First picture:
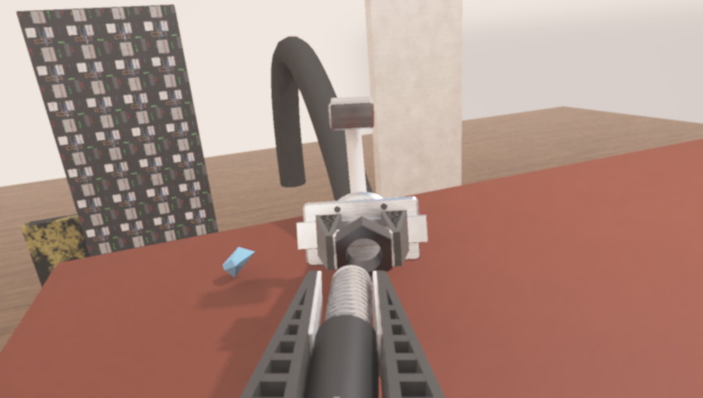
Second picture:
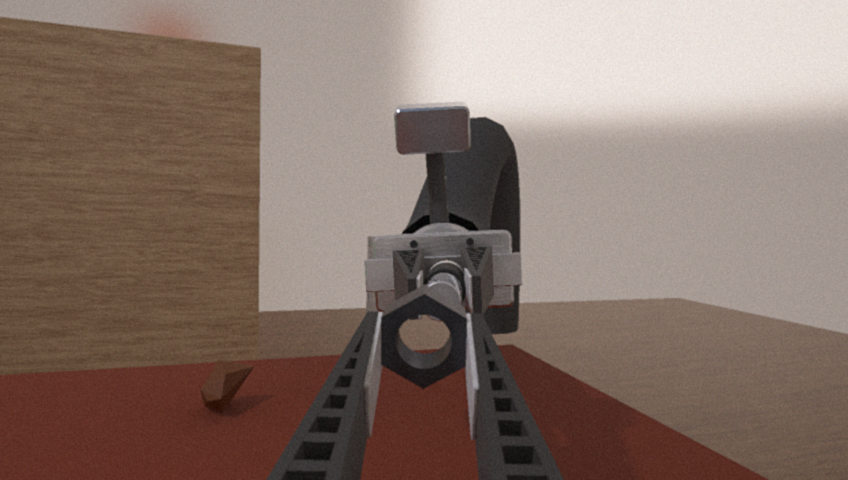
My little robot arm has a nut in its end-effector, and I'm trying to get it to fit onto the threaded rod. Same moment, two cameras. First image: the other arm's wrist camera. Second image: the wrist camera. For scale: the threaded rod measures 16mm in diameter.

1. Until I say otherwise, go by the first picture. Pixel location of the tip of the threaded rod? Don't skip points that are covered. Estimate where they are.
(351, 282)
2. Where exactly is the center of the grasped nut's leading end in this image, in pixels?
(364, 255)
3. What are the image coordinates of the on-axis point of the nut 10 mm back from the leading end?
(363, 247)
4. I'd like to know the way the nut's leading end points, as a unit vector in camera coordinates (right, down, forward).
[0.00, 0.27, -0.96]
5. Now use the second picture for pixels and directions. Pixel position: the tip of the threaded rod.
(440, 301)
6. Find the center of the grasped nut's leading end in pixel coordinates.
(424, 328)
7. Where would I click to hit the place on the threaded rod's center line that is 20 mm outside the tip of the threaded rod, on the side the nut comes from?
(438, 310)
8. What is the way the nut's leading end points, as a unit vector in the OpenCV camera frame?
[0.01, -0.13, 0.99]
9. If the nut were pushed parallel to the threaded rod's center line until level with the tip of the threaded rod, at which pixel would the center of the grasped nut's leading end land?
(430, 312)
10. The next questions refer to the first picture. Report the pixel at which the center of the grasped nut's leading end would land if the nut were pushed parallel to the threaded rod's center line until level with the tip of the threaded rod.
(362, 291)
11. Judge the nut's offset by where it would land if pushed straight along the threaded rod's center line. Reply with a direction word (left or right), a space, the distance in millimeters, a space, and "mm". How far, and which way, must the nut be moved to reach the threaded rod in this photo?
left 4.5 mm
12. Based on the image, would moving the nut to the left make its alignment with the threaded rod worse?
No
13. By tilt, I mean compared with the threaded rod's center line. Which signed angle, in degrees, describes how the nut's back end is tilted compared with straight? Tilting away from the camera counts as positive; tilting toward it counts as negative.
+5.5°
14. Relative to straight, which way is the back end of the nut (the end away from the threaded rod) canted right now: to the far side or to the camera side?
Far side
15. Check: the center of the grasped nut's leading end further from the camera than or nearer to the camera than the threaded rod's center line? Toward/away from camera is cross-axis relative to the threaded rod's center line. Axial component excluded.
further
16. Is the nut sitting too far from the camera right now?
Yes
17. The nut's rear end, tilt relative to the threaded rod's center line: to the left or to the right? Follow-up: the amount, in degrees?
2.3° left
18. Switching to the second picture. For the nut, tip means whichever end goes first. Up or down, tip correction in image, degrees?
Down 5.3°
